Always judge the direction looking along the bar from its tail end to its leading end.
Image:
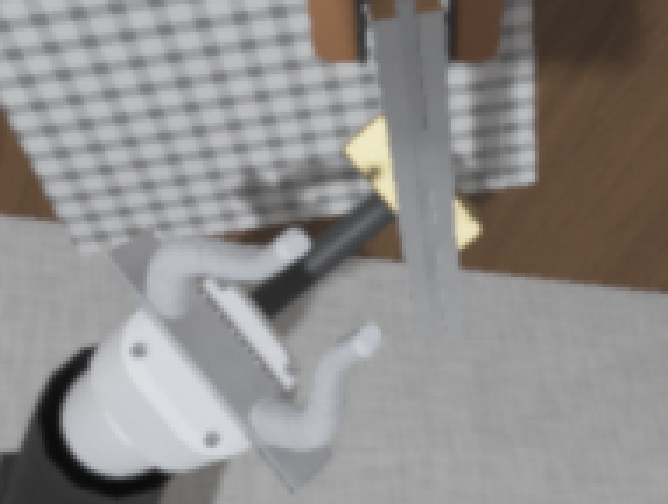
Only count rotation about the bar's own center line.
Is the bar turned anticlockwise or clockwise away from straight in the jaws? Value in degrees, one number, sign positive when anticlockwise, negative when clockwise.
+8.6
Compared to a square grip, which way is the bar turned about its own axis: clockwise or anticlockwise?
anticlockwise
